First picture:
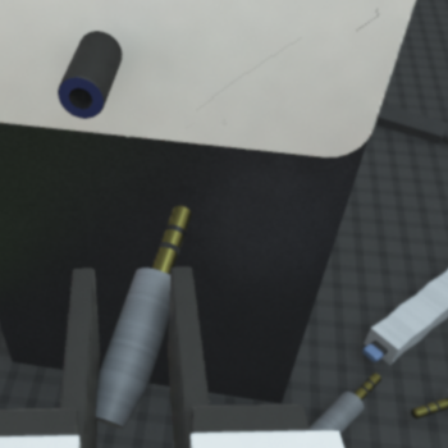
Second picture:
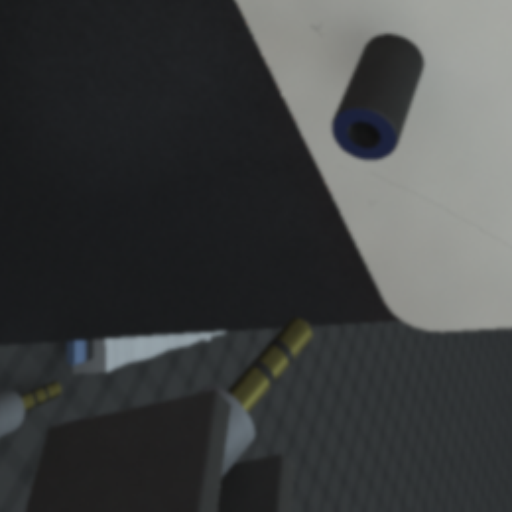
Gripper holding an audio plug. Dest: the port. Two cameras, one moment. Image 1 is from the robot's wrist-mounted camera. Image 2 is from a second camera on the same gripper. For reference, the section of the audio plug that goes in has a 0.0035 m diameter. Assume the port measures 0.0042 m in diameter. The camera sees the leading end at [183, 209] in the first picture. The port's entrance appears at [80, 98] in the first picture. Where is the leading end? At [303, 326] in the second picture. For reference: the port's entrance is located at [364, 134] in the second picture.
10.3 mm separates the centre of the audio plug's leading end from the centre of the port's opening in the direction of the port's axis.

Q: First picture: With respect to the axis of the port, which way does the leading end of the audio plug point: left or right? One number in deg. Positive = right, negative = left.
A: +3.8
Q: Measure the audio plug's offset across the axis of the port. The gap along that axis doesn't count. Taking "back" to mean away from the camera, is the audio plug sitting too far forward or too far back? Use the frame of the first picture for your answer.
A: too far back
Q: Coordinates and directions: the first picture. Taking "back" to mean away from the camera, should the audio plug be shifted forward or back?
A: forward
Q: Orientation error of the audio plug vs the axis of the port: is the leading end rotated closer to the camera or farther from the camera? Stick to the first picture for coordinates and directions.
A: Closer
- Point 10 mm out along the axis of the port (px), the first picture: [65, 134]
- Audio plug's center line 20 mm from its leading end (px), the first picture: [147, 311]
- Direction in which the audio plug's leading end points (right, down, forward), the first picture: [0.32, -0.89, 0.32]
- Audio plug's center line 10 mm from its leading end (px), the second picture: [250, 387]
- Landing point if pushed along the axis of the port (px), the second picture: [327, 261]
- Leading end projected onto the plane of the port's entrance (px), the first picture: [191, 171]
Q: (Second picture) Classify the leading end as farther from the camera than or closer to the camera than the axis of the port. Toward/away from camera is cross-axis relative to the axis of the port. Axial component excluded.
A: Farther
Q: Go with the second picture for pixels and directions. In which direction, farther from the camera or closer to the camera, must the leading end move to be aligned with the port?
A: Closer
